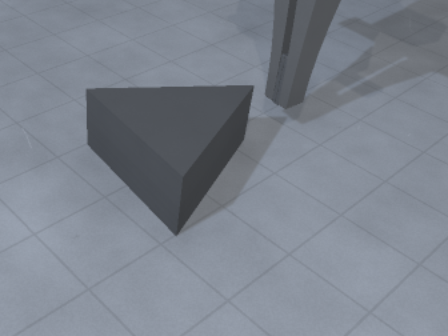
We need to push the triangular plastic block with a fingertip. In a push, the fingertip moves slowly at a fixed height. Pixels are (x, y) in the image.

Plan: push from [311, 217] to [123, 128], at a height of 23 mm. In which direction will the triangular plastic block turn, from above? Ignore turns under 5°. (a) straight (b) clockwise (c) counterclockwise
b
